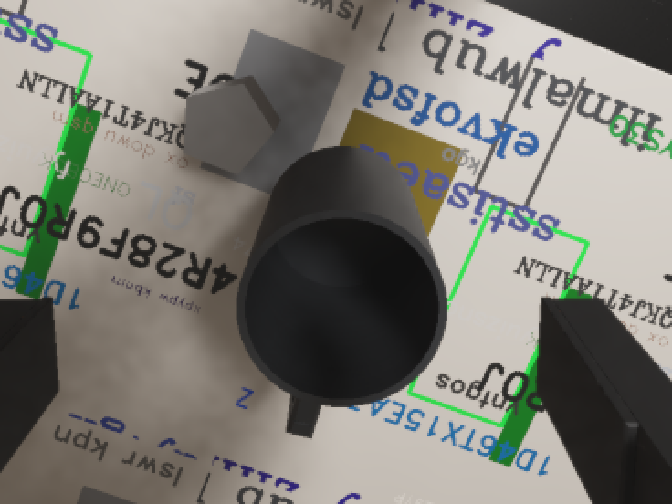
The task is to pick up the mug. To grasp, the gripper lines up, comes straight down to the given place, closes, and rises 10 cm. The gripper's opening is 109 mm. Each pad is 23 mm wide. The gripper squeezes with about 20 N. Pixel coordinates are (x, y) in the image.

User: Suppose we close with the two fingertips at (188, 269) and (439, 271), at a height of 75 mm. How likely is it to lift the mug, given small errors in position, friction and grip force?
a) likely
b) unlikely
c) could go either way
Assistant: c
